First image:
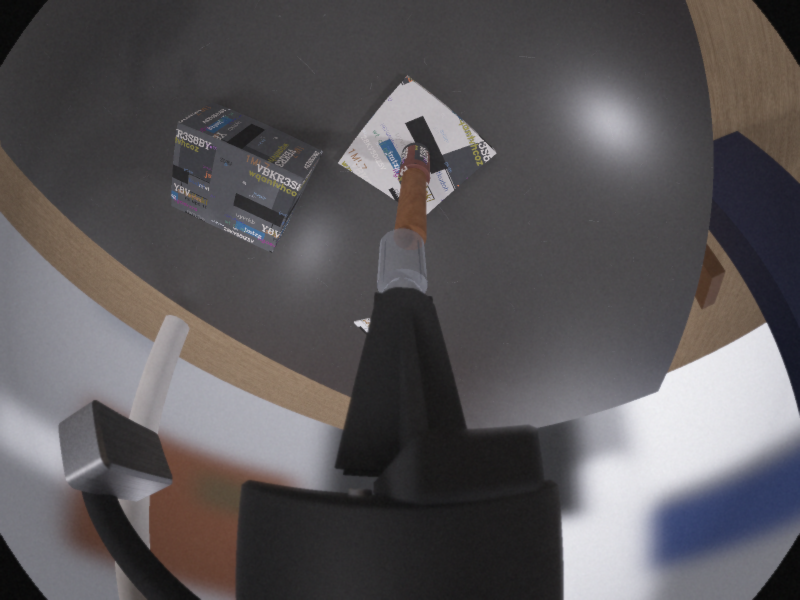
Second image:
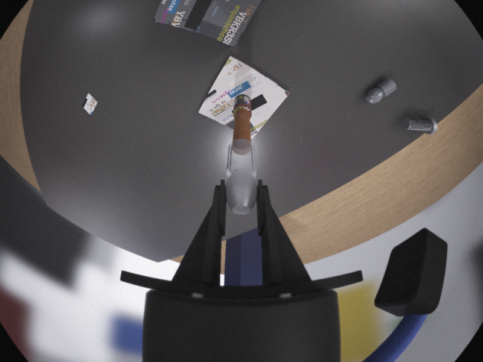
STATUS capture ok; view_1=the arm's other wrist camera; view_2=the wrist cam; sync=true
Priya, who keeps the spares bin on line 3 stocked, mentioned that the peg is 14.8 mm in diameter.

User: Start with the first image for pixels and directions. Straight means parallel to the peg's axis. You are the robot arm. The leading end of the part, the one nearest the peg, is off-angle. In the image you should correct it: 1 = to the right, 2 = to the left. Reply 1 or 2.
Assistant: 1
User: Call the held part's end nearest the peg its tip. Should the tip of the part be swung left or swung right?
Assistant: It should be swung right.
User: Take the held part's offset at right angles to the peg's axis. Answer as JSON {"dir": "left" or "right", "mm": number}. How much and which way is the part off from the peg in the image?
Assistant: {"dir": "left", "mm": 3.2}
